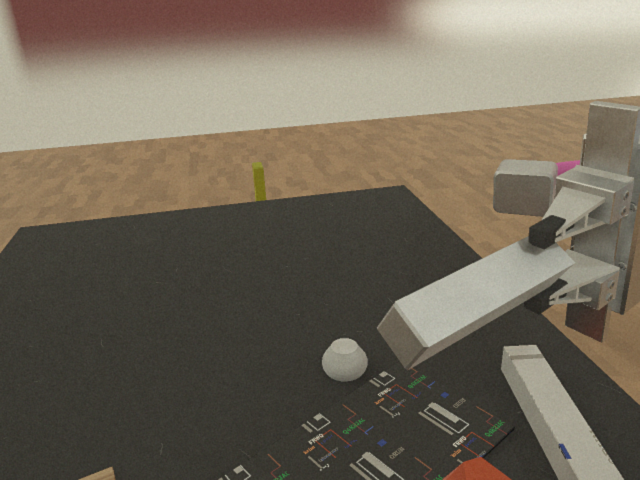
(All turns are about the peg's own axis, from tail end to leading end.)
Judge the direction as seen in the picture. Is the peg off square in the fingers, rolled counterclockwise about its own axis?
No

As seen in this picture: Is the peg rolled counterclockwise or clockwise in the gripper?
Clockwise

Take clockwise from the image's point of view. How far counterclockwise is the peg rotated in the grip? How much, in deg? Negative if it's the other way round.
-32
